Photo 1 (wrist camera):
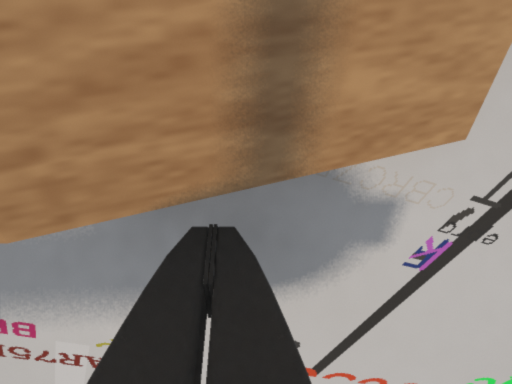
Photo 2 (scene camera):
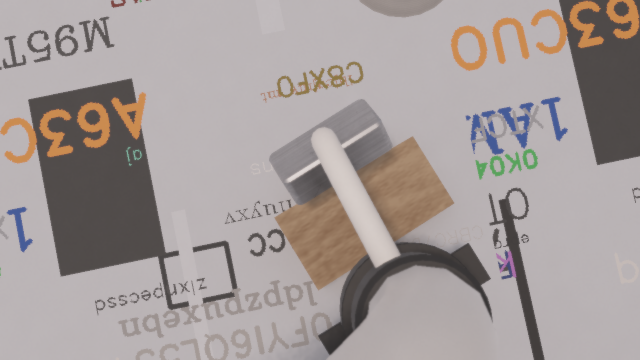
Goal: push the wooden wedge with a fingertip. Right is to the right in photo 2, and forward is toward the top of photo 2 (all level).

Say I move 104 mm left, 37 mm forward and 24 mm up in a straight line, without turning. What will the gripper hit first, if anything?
The wooden wedge
